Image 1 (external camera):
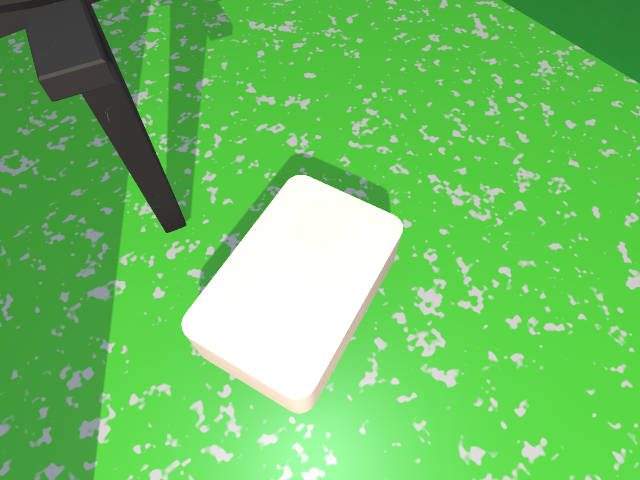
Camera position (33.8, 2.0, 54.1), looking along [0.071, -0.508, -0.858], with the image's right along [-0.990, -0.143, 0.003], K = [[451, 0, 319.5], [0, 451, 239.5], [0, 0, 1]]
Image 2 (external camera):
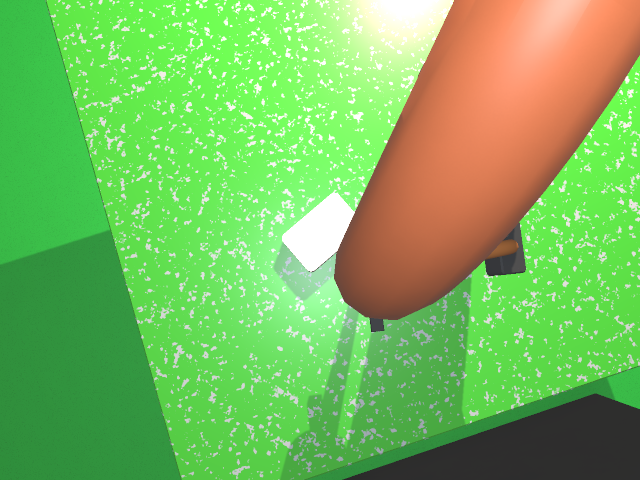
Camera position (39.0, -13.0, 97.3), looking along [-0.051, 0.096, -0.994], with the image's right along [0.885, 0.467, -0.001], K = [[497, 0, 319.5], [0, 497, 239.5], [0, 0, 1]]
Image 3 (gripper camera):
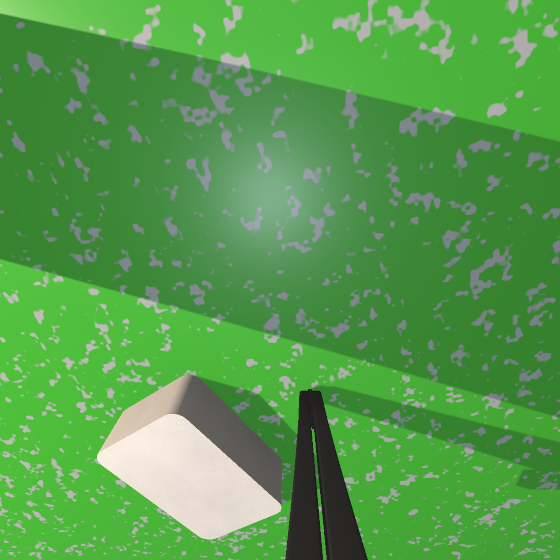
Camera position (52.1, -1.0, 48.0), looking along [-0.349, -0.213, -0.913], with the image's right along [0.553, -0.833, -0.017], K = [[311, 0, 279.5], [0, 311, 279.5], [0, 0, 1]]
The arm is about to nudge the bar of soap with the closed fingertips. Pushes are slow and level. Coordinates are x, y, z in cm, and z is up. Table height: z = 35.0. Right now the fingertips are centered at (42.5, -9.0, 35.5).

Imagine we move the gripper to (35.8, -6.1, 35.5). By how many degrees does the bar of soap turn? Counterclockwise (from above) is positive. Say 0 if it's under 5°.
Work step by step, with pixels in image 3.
The push goes from (309, 396) to (202, 447).
In image 3, it goes mostly left.
The center of mass is at (199, 461). Projected to the push's height, it's at (202, 448).
The push's line passes through the center of mass.
Pushing left, through the center of mass, slides it with almost no turn.
Answer: 0

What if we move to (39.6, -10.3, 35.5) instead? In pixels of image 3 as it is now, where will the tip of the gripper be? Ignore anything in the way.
(298, 437)
